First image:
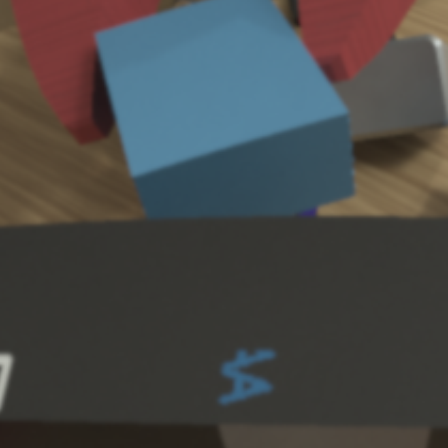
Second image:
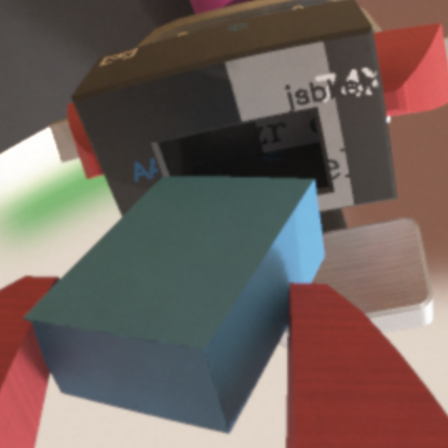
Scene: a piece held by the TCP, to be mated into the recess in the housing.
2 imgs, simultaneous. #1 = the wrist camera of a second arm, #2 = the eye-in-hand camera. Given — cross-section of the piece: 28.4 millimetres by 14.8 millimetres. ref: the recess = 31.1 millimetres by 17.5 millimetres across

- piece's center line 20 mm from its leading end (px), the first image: [215, 106]
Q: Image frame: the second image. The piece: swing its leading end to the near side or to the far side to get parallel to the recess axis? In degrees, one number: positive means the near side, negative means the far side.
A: -1.5
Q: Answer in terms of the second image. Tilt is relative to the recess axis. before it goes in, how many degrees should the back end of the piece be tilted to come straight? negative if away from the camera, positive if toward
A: +1.5°
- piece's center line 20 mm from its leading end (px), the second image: [191, 281]
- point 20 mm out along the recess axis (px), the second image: [241, 222]
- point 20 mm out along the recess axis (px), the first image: [252, 172]
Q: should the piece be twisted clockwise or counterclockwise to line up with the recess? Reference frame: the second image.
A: counterclockwise
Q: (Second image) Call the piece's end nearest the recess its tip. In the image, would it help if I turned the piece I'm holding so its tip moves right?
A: No
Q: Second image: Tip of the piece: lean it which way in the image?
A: Left
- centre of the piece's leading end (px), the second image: [242, 214]
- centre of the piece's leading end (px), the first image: [250, 186]
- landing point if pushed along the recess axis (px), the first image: [239, 291]
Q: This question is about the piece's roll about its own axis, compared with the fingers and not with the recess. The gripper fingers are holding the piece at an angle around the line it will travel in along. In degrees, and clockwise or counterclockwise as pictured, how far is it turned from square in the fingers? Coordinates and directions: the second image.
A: 11.6 degrees, counterclockwise
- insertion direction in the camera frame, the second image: [0.09, -0.67, 0.73]
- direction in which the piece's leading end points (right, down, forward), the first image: [0.29, 0.78, -0.55]
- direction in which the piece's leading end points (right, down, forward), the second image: [0.44, -0.63, 0.65]
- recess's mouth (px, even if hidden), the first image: [239, 292]
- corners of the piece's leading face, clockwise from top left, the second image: [163, 176], [314, 179], [324, 255], [182, 244]
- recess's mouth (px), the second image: [244, 166]
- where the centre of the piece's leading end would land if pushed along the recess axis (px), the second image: [244, 167]
